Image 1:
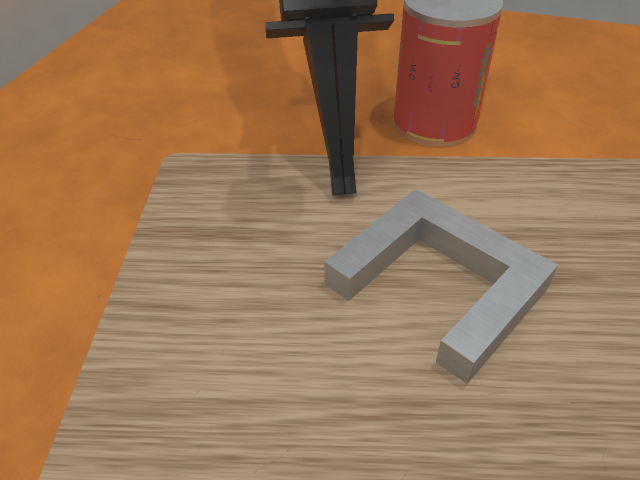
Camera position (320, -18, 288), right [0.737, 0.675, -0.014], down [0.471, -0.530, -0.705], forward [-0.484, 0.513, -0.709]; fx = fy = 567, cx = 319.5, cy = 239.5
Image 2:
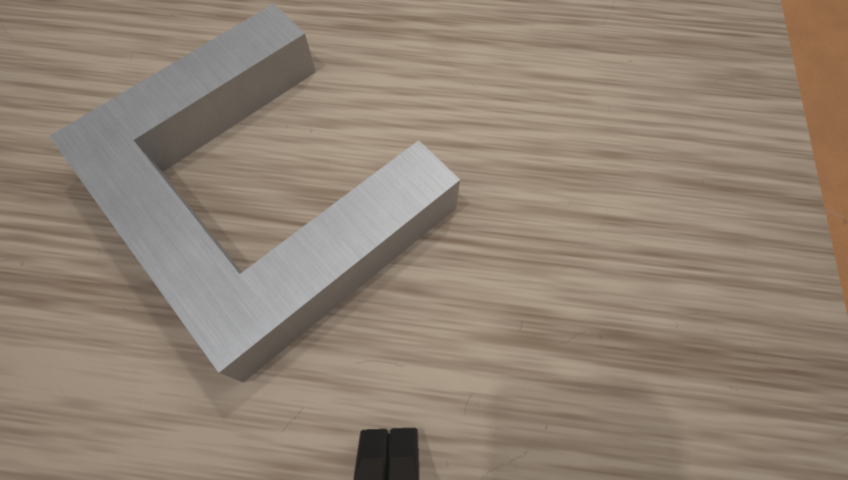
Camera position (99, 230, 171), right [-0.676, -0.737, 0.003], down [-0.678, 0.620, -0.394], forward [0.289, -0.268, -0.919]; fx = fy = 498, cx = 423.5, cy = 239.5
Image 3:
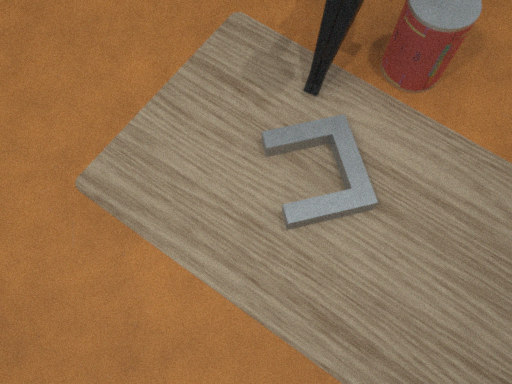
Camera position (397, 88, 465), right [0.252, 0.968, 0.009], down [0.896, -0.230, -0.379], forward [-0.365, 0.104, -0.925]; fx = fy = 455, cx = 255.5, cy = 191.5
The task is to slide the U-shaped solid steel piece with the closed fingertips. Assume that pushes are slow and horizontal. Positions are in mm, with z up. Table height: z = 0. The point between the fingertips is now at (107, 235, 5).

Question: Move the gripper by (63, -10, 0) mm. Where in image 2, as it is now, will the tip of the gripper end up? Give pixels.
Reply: (294, 280)

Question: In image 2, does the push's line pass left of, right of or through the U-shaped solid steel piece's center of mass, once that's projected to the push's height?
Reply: Through it

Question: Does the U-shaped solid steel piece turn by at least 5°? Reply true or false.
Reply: false
